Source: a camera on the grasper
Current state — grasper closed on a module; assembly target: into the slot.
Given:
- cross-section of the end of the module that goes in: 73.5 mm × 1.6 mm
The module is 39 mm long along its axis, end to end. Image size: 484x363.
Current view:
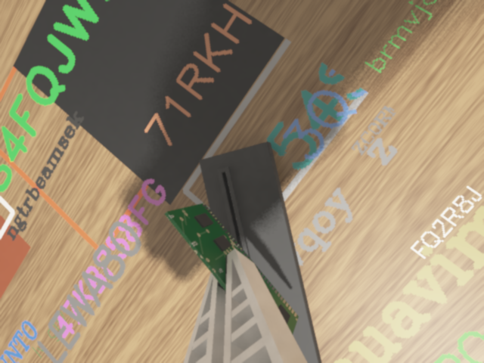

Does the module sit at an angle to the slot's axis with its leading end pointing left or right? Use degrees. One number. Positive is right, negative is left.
-0.2

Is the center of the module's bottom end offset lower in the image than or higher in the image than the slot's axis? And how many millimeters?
7.4 mm lower

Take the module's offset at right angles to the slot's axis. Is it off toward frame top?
No

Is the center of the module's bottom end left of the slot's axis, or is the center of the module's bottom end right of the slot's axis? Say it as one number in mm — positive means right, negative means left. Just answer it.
9.9

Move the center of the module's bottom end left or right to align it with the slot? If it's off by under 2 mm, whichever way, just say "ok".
Left

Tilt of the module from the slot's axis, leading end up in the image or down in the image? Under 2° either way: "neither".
neither

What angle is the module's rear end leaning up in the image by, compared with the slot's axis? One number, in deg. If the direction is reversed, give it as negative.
0.1

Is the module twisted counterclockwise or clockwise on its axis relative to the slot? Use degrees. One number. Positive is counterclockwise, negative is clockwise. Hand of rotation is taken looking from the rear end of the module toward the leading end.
29.3

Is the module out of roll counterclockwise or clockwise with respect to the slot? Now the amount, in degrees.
29.3° counterclockwise

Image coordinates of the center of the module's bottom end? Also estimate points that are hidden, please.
(248, 258)

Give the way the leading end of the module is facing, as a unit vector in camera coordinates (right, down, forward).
[0.30, -0.03, 0.95]

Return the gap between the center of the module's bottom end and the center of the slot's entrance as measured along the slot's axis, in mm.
13.0

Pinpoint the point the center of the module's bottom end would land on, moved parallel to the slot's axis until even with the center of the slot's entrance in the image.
(255, 252)
